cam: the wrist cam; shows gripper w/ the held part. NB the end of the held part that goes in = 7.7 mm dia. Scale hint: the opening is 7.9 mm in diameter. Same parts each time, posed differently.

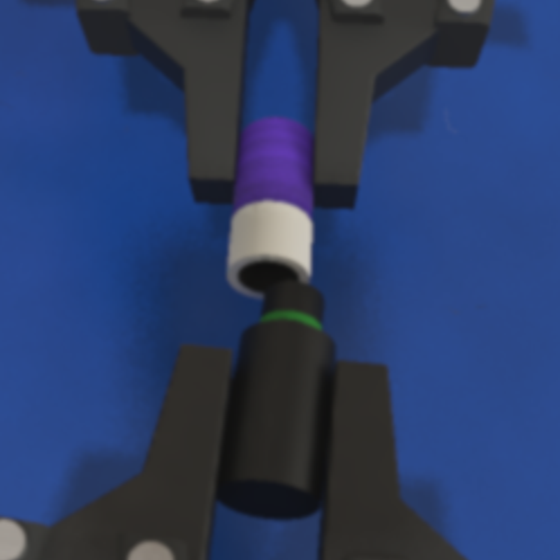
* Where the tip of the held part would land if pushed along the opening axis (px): (295, 279)

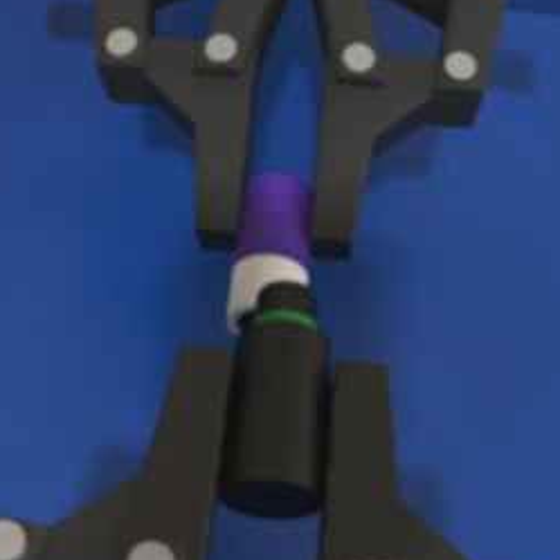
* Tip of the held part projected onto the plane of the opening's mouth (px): (289, 279)

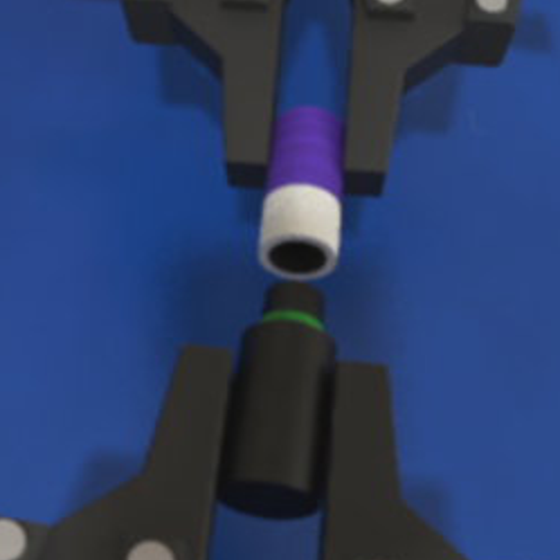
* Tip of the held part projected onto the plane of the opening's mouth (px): (300, 243)

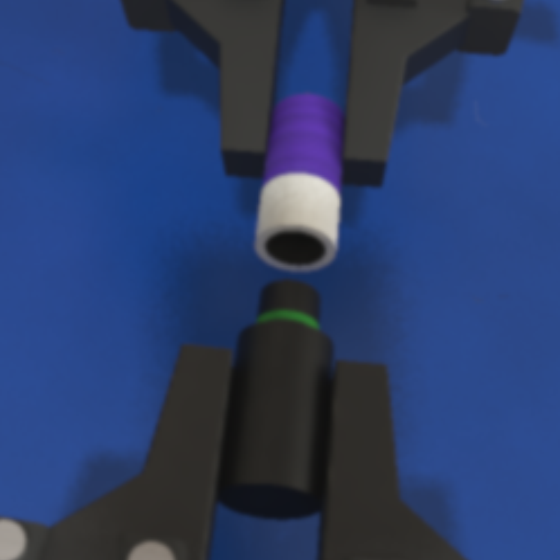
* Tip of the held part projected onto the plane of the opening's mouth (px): (295, 248)

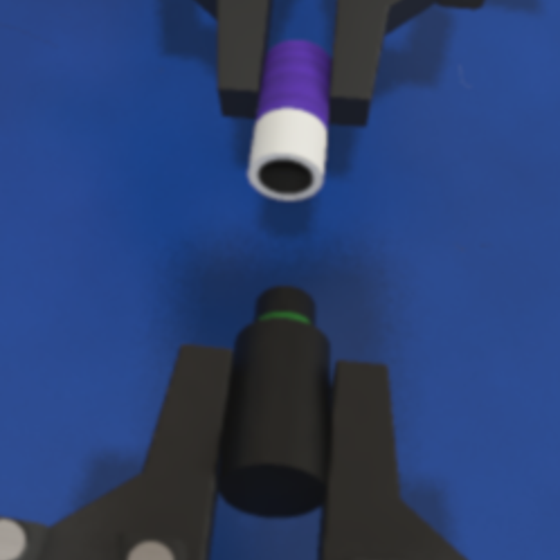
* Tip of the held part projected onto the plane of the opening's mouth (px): (299, 172)
